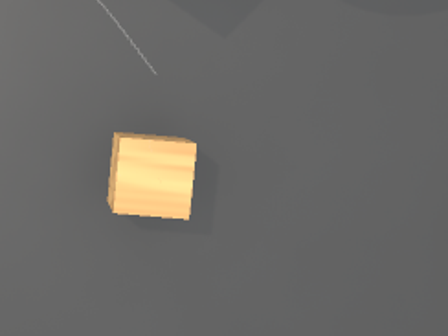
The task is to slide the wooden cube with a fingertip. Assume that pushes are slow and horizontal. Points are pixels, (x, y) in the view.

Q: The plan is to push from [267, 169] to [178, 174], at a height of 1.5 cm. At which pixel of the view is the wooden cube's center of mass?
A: [149, 173]

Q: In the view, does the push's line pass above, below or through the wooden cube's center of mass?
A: Through it

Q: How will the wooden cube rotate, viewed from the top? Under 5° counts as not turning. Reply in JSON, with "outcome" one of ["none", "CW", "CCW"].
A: {"outcome": "none"}
